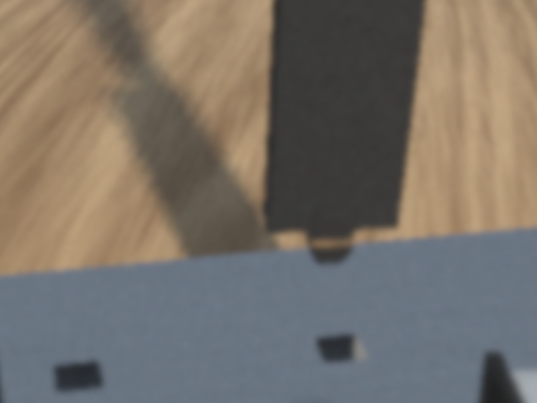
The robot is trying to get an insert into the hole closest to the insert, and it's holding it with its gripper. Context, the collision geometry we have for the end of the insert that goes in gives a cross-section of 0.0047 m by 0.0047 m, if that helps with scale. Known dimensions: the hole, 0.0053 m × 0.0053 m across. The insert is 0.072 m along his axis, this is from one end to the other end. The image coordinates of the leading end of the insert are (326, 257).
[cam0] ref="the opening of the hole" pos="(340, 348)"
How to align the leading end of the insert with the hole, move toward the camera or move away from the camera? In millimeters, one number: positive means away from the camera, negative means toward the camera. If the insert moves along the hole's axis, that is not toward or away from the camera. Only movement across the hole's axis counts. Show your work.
Leading end at (326, 257), hole at (340, 348)
Gap along the axis ≈ 11.1 mm
Pushed straight in, it lands at (321, 341)
Its miss has a component of 5.7 px away from the camera
Scale that way ≈ 4.88 px/mm
Offset = 5.7 / 4.88 = 1.2 mm
Answer: -1.2
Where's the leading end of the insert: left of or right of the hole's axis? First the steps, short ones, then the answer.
Leading end at (326, 257), hole at (340, 348)
Gap along the axis ≈ 11.1 mm
Pushed straight in, it lands at (321, 341)
Its miss has a component of 19.9 px left
Scale that way ≈ 8.68 px/mm
Offset = 19.9 / 8.68 = 2.3 mm
Answer: left
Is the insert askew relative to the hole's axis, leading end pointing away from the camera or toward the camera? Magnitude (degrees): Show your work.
If it were straight, the insert would be seen about 61° from end-on
It's seen about 55° from end-on
Its rear end leans 61 - 55 = 6° toward the camera, so its leading end points away from the camera
Answer: away, 6°
